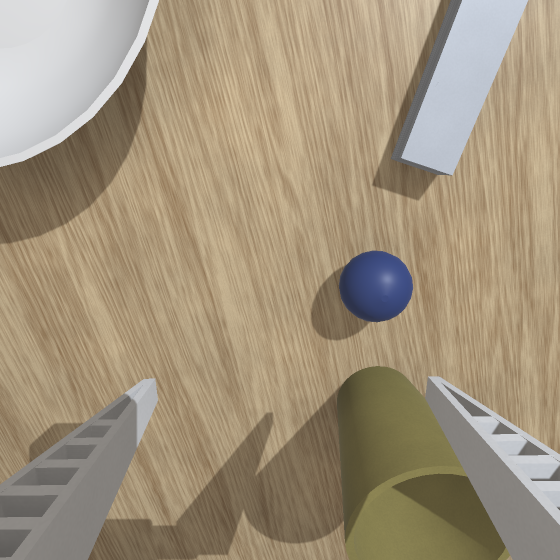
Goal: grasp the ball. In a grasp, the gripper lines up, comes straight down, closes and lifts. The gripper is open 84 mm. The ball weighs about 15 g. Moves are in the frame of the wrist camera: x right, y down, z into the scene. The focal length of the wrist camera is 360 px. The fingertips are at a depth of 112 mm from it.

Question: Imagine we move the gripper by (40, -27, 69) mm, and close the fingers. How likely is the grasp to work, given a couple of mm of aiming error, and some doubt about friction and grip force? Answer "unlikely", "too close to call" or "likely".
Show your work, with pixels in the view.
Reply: Open fingertips: (284, 295) and (451, 293)
Their height above the table: 21 mm
Way in: clear.
The fingers overlap it by 15 mm from their tips.
Width at the pads: 34 mm
Once gripped, the pads press on it about 10° from head-on.
Weight: about 15 g
Center of mass: (375, 286), 3 mm horizontally from the middle of where it's gripped
The pads can hold that.
Answer: likely

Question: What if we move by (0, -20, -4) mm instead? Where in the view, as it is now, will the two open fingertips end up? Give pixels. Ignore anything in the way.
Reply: (151, 326) and (432, 323)

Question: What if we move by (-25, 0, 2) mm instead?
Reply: (80, 388) and (346, 385)

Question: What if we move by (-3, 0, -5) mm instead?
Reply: (140, 395) and (423, 392)

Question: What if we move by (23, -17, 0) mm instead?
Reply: (229, 333) and (498, 331)

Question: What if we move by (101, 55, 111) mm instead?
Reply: (380, 424) and (516, 423)
